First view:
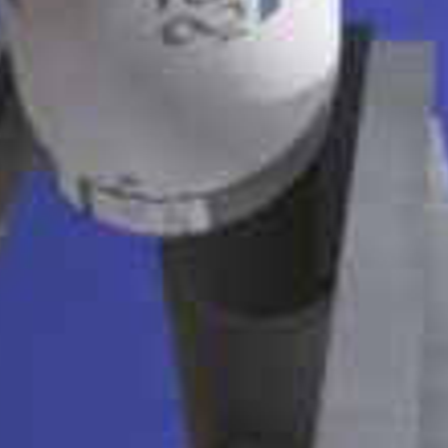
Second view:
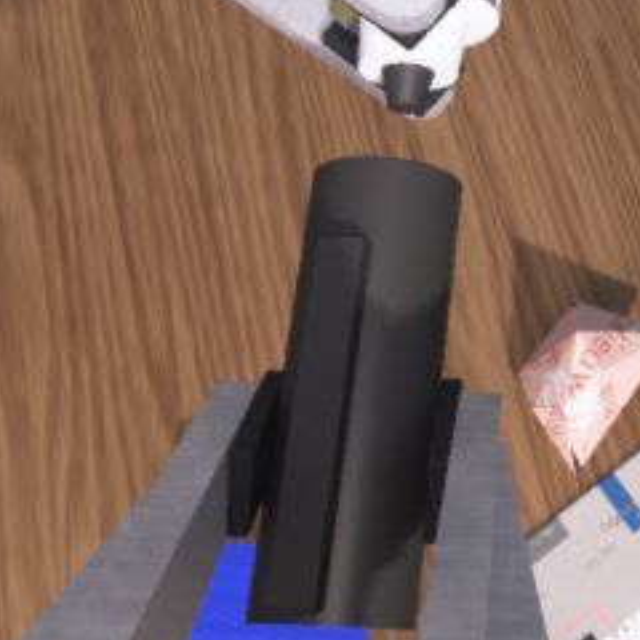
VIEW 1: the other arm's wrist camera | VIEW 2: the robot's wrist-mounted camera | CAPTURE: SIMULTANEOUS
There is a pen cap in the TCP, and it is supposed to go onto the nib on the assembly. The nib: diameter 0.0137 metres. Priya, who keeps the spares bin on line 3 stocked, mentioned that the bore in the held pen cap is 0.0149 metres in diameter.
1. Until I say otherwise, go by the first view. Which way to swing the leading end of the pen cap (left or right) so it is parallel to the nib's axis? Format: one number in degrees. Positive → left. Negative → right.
0
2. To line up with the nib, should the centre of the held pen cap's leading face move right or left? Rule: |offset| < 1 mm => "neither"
Left
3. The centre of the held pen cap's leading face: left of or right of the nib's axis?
Right
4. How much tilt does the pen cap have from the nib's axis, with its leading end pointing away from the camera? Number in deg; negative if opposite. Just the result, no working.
1
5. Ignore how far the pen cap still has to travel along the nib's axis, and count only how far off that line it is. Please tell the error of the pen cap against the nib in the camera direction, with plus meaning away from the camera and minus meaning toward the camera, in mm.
-1 mm
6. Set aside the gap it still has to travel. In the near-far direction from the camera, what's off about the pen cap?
It's too near the camera.
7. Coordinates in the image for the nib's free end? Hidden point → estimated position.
(194, 160)
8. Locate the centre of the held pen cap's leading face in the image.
(269, 224)
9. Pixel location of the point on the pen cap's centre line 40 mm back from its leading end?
(279, 403)
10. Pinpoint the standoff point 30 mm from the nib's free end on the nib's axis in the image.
(212, 309)
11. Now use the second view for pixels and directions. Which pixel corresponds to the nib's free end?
(404, 108)
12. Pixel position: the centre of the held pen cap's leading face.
(388, 178)
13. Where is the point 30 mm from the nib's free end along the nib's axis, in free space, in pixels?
(375, 353)
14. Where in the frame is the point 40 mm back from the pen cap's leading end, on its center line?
(341, 544)
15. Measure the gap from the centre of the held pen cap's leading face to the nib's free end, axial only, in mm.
11 mm
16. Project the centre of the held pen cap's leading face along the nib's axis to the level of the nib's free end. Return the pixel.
(398, 93)
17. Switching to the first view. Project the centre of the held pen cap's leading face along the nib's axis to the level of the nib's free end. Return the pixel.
(265, 166)
